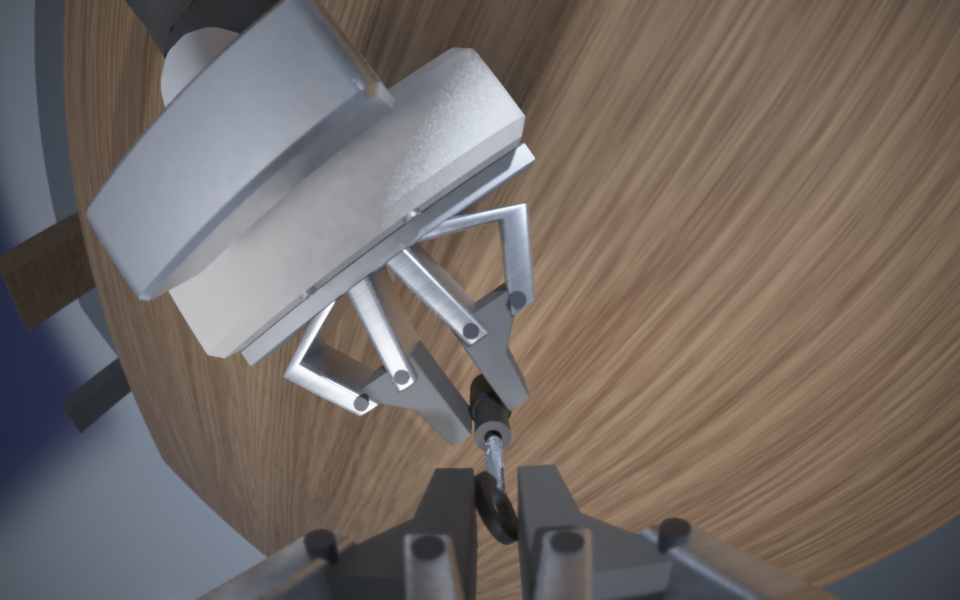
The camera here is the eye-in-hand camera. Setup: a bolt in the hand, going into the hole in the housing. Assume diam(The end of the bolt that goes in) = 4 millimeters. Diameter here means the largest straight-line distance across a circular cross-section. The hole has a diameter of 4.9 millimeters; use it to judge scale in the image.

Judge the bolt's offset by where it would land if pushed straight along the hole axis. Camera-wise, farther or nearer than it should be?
Nearer

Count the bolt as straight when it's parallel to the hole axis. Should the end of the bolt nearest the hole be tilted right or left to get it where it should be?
left

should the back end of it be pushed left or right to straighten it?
right

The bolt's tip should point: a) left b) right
a
